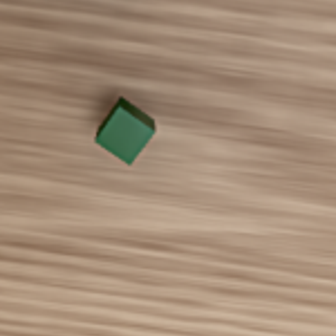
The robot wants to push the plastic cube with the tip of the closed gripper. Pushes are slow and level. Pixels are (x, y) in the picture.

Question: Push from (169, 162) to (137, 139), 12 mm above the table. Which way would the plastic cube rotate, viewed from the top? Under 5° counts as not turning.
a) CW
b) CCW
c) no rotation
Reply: c
